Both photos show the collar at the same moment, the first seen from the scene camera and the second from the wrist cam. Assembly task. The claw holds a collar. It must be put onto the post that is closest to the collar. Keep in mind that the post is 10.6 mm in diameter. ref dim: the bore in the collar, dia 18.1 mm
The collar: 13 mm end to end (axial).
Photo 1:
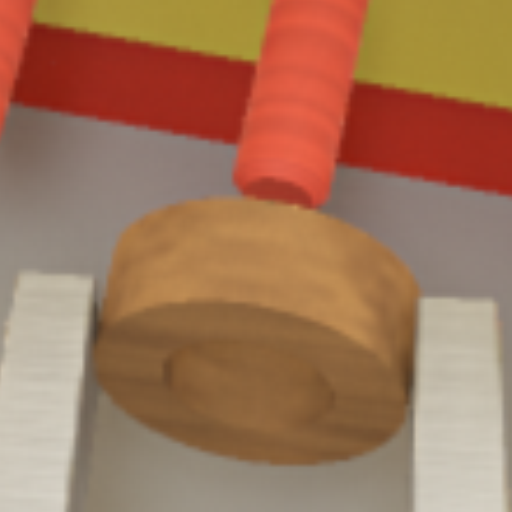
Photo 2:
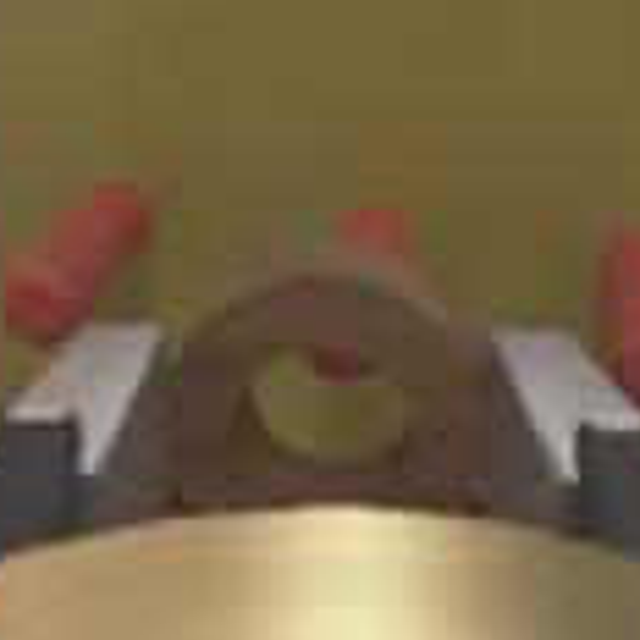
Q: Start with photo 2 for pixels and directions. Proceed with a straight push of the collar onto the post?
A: Yes. It's lined up and straight, so push it straight on.
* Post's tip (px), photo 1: (278, 196)
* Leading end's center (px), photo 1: (266, 282)
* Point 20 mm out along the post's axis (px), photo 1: (243, 356)
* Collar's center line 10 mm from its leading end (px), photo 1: (252, 363)
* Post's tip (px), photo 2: (340, 343)
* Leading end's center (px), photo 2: (334, 386)
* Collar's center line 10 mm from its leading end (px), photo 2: (325, 422)
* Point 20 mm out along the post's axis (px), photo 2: (316, 413)
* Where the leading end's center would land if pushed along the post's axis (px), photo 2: (345, 352)
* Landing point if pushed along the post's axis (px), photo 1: (283, 202)
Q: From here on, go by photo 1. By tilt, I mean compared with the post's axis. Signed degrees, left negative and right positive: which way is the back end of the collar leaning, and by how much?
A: +2°
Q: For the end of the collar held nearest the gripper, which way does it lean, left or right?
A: right
